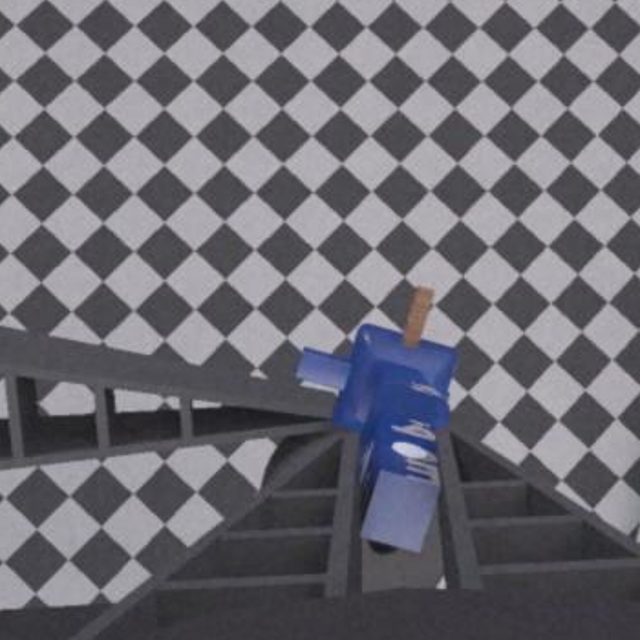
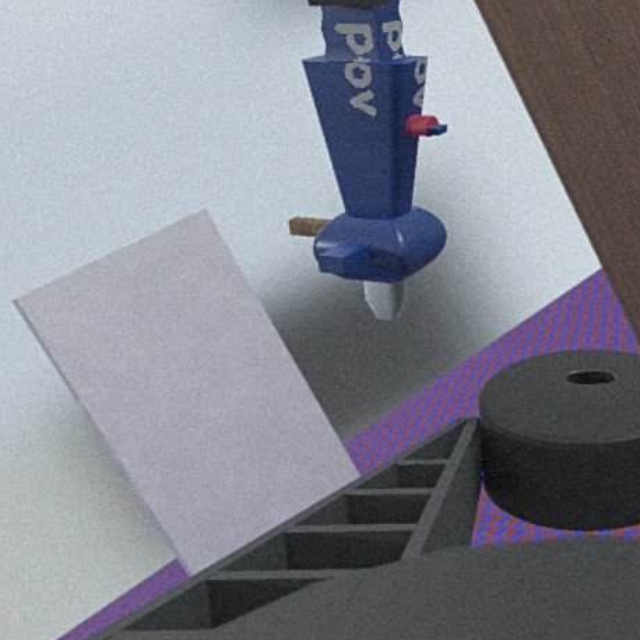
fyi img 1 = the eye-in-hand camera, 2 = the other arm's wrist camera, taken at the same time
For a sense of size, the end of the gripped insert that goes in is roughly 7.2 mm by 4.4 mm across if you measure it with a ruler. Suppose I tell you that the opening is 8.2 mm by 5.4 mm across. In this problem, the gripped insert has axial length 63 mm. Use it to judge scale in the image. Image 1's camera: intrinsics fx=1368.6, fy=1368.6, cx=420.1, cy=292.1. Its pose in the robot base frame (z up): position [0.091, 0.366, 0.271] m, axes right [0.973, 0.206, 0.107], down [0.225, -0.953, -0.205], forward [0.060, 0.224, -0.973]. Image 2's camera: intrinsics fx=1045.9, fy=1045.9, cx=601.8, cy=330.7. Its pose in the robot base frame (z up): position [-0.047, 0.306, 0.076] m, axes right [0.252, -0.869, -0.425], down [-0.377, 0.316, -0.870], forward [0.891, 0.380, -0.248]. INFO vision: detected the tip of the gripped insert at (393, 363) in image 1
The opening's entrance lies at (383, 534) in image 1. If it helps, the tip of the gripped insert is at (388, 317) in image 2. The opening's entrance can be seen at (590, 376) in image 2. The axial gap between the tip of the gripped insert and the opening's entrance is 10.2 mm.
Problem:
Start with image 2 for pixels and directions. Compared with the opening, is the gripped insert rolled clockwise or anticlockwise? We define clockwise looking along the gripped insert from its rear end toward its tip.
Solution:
Clockwise

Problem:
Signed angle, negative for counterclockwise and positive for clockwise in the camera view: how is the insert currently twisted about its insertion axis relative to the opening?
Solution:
19.2°

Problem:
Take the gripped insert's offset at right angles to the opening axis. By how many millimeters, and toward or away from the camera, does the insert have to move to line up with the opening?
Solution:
6.4 mm toward the camera.

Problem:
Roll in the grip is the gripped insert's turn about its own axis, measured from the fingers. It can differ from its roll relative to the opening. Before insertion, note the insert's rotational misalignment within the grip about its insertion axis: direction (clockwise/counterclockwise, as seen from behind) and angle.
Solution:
Clockwise, 19.2°

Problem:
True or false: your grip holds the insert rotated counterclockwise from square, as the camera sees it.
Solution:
False

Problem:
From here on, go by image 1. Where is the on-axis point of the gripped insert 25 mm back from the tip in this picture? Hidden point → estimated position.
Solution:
(395, 410)

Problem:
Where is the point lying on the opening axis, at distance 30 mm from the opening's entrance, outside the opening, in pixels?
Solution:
(385, 611)

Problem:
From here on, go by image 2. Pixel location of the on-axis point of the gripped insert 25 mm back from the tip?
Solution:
(375, 171)

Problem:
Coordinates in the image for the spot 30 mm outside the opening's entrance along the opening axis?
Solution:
(588, 204)

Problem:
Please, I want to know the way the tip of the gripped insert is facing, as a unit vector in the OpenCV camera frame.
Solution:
[0.01, 0.93, 0.37]

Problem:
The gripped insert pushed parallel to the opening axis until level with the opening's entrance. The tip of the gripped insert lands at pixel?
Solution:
(392, 372)

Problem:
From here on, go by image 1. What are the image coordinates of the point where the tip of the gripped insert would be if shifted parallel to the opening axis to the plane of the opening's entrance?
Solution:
(392, 347)

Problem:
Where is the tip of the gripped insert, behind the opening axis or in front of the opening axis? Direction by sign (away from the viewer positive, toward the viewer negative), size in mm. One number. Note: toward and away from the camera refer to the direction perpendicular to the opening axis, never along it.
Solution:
-34.2
